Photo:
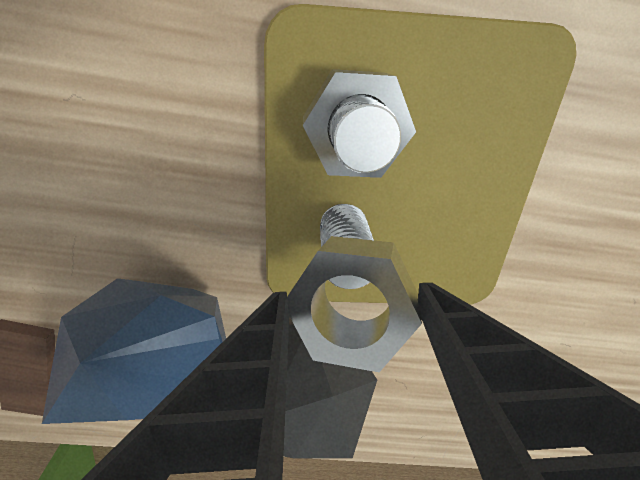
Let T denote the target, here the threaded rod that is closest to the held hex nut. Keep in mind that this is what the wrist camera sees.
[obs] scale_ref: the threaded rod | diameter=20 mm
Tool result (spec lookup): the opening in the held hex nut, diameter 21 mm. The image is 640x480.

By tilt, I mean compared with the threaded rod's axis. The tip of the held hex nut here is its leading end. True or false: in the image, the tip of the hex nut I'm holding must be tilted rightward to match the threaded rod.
False

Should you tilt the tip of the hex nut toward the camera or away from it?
toward

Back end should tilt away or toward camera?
away

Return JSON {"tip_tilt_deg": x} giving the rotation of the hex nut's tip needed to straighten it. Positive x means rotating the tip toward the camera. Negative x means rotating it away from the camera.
{"tip_tilt_deg": 17}
